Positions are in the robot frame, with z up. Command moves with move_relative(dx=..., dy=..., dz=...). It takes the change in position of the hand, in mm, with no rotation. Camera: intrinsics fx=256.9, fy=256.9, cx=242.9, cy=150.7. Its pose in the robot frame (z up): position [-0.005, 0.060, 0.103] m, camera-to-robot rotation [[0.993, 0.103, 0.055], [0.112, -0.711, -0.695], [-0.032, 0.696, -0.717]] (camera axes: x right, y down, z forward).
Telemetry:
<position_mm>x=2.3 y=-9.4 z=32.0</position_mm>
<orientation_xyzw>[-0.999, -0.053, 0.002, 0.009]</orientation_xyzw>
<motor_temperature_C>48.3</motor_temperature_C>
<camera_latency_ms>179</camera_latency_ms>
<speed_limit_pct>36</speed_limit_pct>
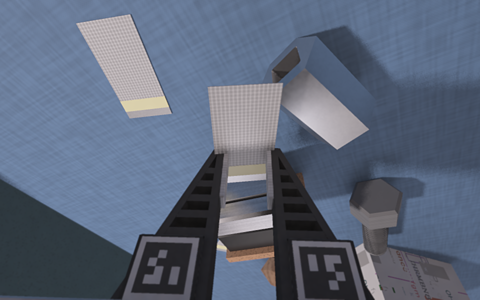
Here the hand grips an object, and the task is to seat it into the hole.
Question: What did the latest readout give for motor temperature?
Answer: 48.3 C
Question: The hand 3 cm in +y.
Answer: move_relative(dx=0.0, dy=30.0, dz=0.0)
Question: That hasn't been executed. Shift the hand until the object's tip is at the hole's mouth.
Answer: move_relative(dx=2.3, dy=-13.5, dz=-1.0)
